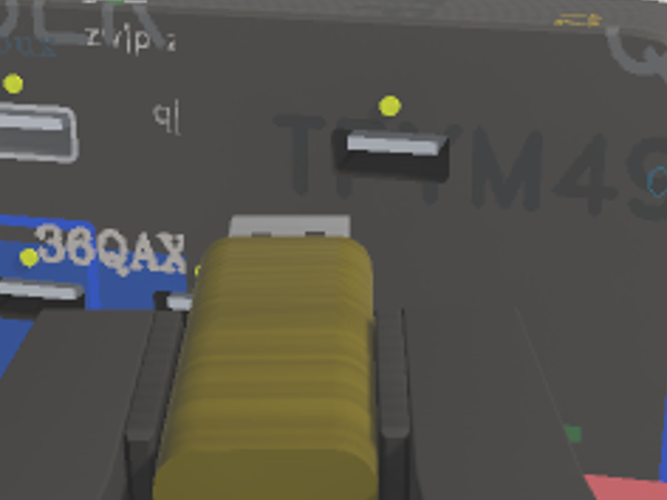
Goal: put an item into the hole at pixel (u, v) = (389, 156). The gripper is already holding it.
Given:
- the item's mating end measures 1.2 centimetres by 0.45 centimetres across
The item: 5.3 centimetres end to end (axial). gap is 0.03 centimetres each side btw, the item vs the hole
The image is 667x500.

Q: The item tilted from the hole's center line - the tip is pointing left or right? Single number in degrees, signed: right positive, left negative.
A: -14
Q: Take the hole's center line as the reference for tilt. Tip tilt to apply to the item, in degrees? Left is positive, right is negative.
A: -14°
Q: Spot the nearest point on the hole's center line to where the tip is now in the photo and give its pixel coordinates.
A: [369, 181]
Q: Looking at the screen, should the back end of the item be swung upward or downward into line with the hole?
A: upward
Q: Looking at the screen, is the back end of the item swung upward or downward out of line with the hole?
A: downward
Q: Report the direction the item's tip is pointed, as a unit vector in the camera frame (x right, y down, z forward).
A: [-0.01, -0.45, 0.89]
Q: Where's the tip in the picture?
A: [290, 235]
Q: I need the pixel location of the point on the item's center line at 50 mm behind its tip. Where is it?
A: [268, 487]
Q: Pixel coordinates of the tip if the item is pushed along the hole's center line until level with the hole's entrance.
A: [314, 207]
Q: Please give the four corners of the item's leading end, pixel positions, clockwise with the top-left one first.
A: [231, 215], [349, 214], [349, 255], [233, 256]
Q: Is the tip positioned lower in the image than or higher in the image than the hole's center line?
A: Lower
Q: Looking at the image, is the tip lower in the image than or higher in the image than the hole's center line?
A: Lower
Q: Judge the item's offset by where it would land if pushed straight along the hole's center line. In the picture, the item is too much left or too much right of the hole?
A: Too much left
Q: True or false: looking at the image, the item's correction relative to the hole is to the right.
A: True
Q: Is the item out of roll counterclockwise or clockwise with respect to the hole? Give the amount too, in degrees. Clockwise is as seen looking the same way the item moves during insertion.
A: 0°
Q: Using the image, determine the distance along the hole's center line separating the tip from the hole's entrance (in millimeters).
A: 9.5 mm
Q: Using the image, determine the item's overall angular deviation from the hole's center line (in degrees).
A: 14°
